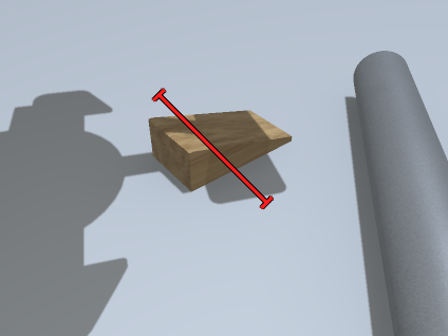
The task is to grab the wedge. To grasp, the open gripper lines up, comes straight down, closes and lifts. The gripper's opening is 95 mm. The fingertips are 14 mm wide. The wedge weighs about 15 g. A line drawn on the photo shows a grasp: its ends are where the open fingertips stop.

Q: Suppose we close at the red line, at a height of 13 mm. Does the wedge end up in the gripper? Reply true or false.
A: true
